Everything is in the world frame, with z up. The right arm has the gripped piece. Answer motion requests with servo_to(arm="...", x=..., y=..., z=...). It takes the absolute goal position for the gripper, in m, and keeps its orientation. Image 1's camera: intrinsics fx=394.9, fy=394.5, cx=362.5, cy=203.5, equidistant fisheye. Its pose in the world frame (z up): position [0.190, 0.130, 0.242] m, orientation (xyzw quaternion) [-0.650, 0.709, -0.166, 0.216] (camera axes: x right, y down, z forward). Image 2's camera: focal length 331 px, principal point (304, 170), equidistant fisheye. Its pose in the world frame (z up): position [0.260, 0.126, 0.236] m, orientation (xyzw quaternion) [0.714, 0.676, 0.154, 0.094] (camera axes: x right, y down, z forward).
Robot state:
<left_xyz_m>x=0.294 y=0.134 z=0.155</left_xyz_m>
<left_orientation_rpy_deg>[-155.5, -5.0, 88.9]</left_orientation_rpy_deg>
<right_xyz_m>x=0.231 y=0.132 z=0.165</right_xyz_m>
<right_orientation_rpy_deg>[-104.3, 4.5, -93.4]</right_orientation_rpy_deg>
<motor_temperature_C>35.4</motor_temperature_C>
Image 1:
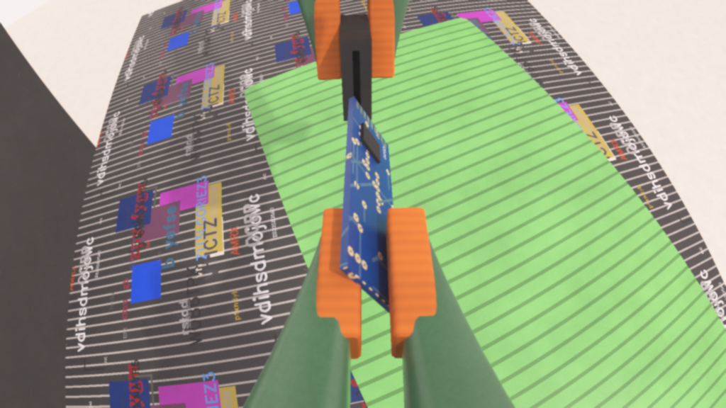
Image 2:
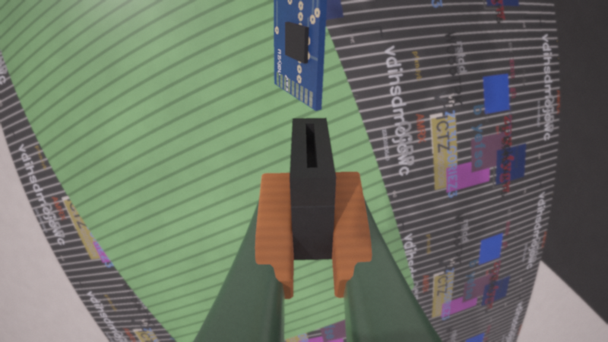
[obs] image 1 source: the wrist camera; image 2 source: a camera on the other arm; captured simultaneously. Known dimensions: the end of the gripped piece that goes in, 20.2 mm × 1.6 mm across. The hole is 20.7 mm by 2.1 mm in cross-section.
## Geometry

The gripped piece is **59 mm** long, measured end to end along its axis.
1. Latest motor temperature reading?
35.4 C

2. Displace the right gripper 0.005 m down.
servo_to(arm="right", x=0.231, y=0.132, z=0.160)

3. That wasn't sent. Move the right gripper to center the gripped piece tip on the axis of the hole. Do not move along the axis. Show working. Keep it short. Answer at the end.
Now at x=0.231 y=0.132 z=0.165
Move by x=0.002 y=0.002 z=0.010
x: 0.231 + 0.002 = 0.233
y: 0.132 + 0.002 = 0.134
z: 0.165 + 0.010 = 0.175
Answer: servo_to(arm="right", x=0.233, y=0.134, z=0.175)
